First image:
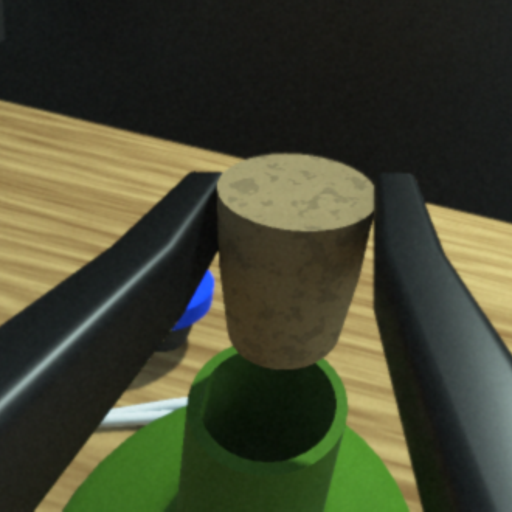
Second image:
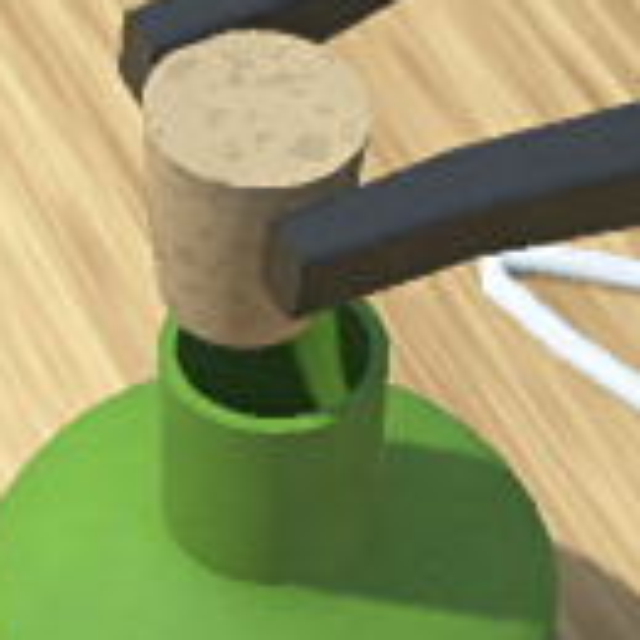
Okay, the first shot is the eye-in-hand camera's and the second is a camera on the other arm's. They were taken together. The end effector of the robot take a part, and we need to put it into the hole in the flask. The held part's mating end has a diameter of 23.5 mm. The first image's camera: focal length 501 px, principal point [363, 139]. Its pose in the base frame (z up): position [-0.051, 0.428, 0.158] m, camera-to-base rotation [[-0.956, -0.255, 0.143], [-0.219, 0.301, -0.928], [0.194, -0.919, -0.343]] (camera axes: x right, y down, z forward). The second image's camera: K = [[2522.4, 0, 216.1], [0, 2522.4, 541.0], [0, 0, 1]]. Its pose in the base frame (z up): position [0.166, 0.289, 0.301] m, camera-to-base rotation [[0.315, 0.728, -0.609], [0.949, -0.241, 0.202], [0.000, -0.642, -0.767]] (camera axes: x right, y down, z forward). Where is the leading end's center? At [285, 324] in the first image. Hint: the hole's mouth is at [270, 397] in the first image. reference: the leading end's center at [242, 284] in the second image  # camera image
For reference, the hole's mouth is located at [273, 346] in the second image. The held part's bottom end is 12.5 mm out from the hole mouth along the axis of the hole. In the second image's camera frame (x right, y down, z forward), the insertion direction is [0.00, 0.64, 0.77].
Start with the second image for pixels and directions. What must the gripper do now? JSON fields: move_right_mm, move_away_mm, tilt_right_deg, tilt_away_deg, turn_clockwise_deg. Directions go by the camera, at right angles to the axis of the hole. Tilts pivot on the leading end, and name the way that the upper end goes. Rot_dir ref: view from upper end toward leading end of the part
{"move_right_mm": 3.8, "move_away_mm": 2.2, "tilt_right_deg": -3, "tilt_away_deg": 2, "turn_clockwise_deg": 0}
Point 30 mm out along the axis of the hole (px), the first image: [295, 255]
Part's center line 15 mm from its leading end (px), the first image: [292, 253]
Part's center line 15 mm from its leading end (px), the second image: [249, 191]
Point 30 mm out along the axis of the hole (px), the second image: [278, 158]
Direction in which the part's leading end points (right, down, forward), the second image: [-0.05, 0.61, 0.79]
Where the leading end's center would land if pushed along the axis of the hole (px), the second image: [241, 358]
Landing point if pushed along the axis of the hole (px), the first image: [275, 377]
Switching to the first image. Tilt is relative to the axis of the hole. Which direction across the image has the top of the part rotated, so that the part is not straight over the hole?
Left
